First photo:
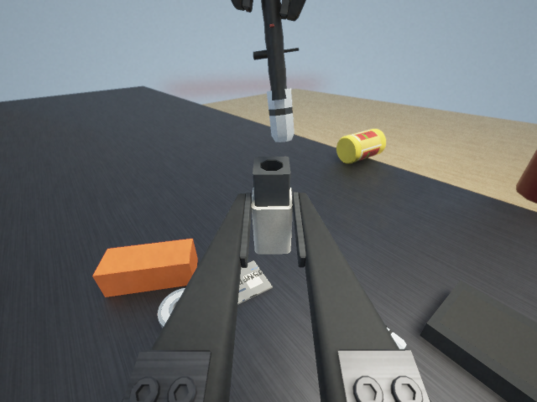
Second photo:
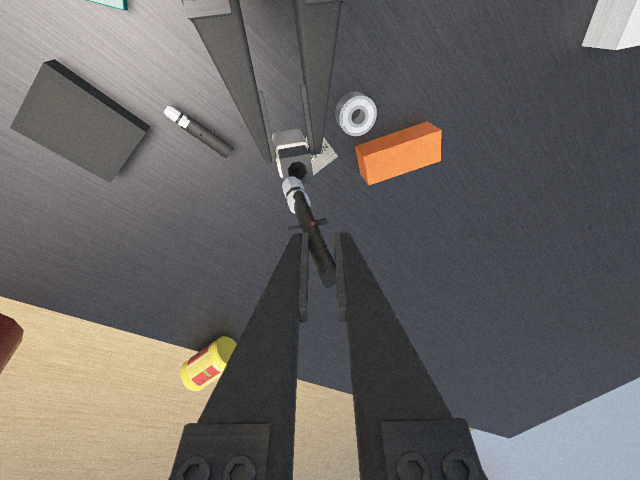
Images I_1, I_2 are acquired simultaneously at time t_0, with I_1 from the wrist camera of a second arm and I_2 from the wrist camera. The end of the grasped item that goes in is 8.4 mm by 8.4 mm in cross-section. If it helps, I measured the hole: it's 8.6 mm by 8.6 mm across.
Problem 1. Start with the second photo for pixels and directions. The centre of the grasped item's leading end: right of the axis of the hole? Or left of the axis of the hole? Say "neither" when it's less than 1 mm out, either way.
Left
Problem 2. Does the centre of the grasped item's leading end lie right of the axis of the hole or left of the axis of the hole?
Left
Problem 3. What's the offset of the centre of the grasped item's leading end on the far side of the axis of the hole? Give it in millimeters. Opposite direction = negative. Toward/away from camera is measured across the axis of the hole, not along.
0.1
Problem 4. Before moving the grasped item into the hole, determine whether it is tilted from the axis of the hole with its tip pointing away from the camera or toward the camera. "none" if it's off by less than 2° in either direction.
Toward
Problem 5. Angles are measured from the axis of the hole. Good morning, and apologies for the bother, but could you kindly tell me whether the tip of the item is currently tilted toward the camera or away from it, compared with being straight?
Toward
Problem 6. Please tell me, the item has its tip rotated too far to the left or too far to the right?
Too far to the left.
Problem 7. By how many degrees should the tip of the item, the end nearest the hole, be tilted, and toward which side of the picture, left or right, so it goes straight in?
4° to the right
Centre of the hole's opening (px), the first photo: (271, 165)
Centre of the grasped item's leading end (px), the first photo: (283, 140)
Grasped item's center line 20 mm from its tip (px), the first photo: (278, 82)
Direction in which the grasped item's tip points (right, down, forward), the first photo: [0.12, 0.91, 0.40]
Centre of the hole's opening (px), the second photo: (297, 171)
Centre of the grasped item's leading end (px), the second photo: (290, 182)
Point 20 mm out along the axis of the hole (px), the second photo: (303, 187)
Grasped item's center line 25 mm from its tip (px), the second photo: (305, 217)
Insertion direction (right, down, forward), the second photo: [-0.19, -0.54, 0.82]
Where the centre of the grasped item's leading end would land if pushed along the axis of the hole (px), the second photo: (288, 174)
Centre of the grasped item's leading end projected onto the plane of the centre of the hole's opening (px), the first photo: (283, 163)
